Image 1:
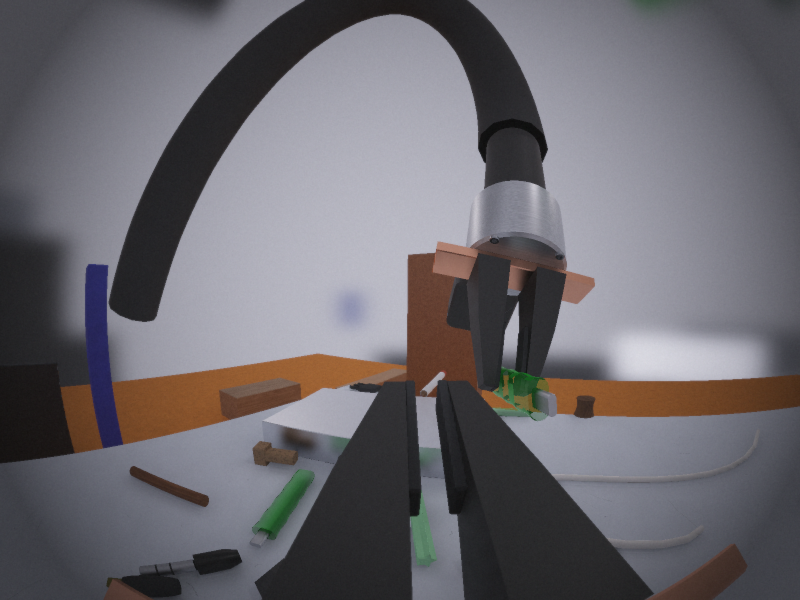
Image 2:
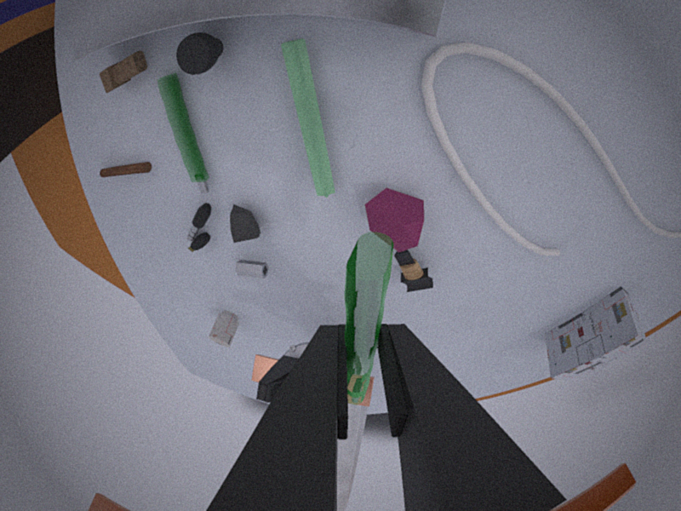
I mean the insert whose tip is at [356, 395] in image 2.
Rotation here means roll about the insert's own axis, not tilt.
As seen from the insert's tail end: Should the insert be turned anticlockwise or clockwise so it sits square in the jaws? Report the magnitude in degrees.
19° anticlockwise
